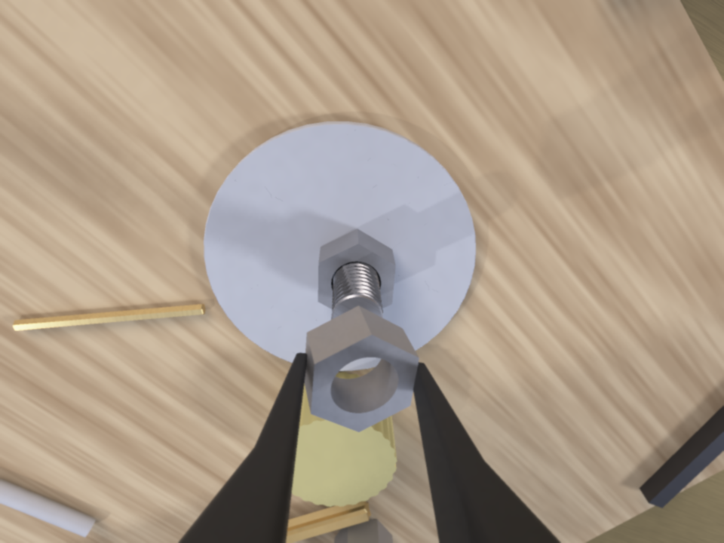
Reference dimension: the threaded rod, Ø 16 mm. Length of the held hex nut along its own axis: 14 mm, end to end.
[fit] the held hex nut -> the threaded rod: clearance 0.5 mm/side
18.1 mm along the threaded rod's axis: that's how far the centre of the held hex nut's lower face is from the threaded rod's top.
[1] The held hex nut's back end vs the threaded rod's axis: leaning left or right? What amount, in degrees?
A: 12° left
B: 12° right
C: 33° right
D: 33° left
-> B
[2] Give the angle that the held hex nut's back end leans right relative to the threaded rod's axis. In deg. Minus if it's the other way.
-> 12
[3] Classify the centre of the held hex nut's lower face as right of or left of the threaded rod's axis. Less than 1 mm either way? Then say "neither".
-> left
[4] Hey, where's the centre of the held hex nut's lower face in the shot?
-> (352, 353)
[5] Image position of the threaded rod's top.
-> (357, 317)
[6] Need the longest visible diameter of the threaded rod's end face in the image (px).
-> 48
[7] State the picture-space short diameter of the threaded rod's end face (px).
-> 41
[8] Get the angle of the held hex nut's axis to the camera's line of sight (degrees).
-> 38
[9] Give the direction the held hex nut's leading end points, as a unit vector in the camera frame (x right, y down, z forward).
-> [-0.23, -0.44, 0.87]
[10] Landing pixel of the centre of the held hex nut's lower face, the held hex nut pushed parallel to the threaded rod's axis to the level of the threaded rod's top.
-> (352, 317)
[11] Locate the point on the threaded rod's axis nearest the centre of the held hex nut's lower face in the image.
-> (358, 353)
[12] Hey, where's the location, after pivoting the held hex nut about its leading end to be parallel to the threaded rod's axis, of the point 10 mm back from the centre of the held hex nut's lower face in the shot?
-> (353, 377)
